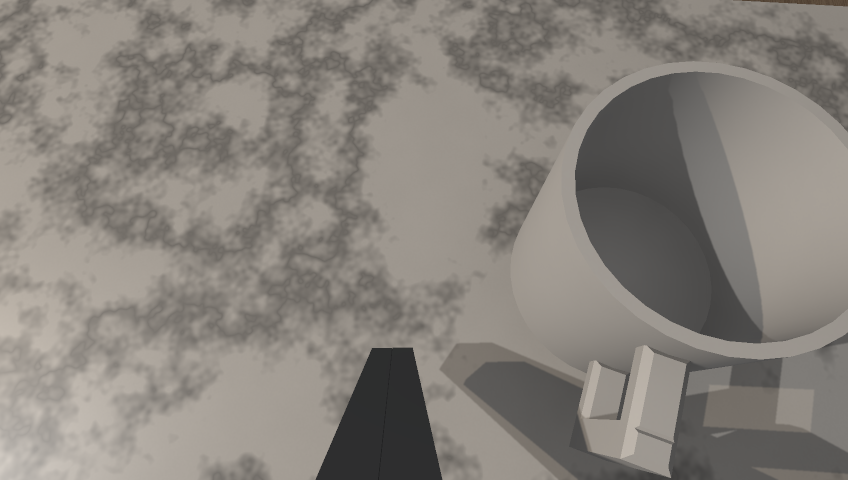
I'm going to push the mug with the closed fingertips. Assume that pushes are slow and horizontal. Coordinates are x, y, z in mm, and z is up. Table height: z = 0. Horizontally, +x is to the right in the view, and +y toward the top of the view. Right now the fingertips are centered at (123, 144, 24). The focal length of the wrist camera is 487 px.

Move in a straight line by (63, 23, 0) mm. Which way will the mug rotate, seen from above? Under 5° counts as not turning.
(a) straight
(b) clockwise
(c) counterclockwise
a
